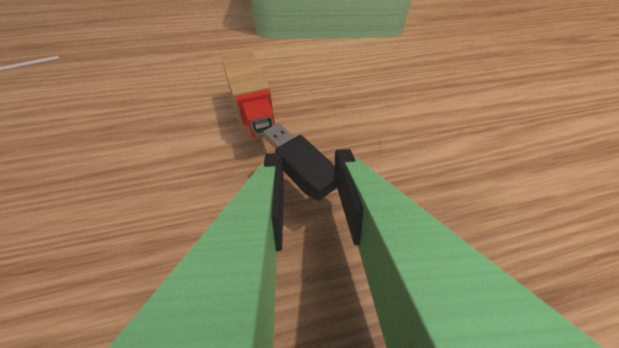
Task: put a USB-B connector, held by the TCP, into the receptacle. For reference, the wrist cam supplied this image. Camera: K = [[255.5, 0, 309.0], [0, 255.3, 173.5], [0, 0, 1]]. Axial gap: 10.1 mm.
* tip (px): [272, 132]
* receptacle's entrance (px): [262, 126]
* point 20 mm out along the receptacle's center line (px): [274, 156]
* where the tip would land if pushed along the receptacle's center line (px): [266, 118]
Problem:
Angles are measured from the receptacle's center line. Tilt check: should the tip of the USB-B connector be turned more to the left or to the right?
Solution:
right
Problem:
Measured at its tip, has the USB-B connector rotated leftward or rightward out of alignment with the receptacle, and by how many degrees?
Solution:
Leftward, 18°
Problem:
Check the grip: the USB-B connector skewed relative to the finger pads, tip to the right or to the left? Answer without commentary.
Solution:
left
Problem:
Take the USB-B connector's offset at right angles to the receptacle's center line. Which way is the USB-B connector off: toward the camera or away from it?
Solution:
Toward the camera, 3.7 mm.
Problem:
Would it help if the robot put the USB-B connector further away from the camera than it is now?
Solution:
Yes
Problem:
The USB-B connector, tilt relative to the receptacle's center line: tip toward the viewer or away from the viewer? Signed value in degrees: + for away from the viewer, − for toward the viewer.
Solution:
-6
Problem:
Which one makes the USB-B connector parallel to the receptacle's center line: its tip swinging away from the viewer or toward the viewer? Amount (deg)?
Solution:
6° away
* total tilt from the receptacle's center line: 19°
